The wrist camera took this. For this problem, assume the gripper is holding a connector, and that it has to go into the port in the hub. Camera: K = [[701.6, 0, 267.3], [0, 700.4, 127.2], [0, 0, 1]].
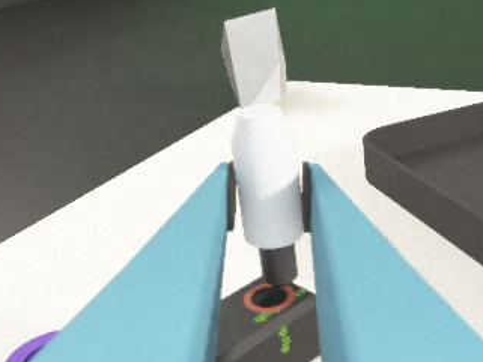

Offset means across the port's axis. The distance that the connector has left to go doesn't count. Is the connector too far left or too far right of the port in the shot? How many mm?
Right, 3.5 mm

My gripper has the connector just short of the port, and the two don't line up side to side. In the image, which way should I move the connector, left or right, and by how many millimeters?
Left, 3.5 mm

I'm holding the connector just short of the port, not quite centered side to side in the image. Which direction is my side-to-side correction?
Leftward.

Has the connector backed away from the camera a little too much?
Yes

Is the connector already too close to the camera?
No
